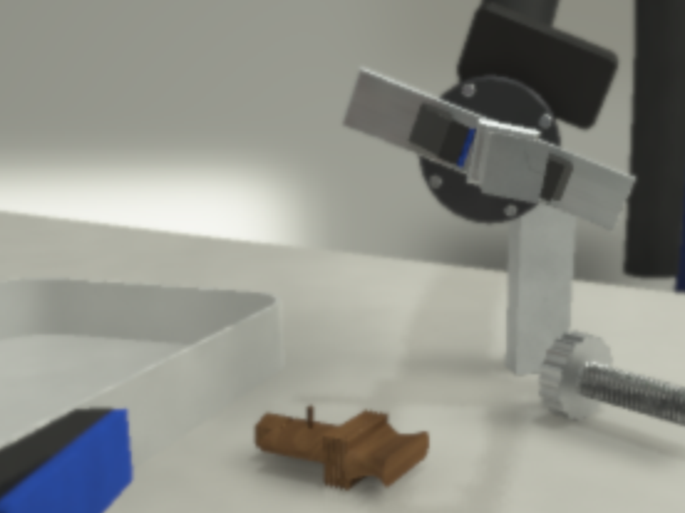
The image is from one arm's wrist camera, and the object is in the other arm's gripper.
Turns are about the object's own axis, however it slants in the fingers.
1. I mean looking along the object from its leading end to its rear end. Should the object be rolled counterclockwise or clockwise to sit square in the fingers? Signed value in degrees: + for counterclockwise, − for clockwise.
-10
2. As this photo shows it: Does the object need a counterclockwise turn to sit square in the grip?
No
